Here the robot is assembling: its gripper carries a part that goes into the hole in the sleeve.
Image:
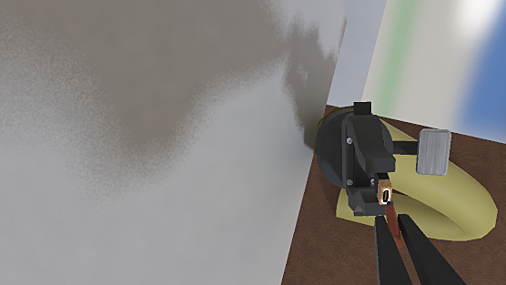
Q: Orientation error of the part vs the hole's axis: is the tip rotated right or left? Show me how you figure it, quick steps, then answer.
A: Tip at (389, 206)
20 mm back along its center line: (394, 229)
If it were straight, that would be at (397, 229)
The difference has a component of 2.9 px left
At about 1.92 px/mm, that's 2.9 / 1.92 = 1.5 mm
Its rear end leans asin(1.5 / 20) = 4° that way, so its tip points right
Final answer: Right
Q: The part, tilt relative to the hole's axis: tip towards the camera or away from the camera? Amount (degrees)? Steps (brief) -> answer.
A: If it were straight, the part would be seen about 40° from end-on
It's seen about 39° from end-on
Its rear end leans 40 - 39 = 1° towards the camera, so its tip points away from the camera
Final answer: Away, 1 degree
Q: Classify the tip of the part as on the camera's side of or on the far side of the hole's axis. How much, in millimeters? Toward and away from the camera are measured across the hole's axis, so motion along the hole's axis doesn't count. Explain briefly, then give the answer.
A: Tip at (389, 206), hole at (385, 196)
Gap along the axis ≈ 6.9 mm
Pushed straight in, it lands at (387, 199)
Its miss has a component of 3.3 px away from the camera
Scale that way ≈ 1.34 px/mm
Offset = 3.3 / 1.34 = 2.5 mm
Final answer: Far side, 2.5 mm
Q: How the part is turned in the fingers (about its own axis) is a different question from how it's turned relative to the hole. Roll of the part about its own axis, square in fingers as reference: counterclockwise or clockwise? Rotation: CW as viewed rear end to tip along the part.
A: Counterclockwise
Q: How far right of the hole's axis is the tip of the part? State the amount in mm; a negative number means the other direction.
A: +0.4
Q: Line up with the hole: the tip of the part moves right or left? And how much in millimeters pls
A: Left, 0.4 mm
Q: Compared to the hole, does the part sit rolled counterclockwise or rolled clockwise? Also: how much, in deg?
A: Counterclockwise, 19 degrees
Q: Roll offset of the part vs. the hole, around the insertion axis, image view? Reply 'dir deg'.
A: ccw 19
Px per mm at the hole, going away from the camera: 1.3
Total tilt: 5 degrees
